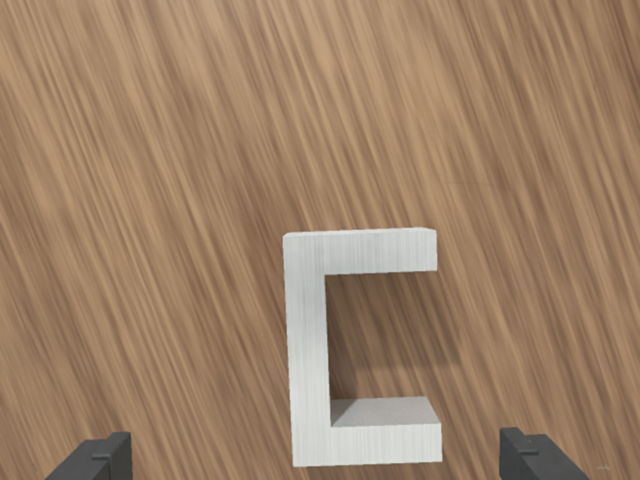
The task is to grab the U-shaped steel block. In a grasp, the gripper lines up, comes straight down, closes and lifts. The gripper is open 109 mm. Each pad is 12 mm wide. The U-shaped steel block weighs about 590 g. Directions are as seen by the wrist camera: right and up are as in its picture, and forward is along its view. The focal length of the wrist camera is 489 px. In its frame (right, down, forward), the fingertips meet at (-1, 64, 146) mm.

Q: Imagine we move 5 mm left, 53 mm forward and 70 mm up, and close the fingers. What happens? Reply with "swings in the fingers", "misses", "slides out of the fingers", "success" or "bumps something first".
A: slides out of the fingers

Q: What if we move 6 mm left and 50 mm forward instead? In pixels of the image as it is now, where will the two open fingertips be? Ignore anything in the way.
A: (164, 400) and (437, 397)

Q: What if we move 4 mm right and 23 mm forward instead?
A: (169, 426) and (486, 423)

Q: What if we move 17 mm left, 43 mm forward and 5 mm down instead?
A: (131, 419) and (414, 415)
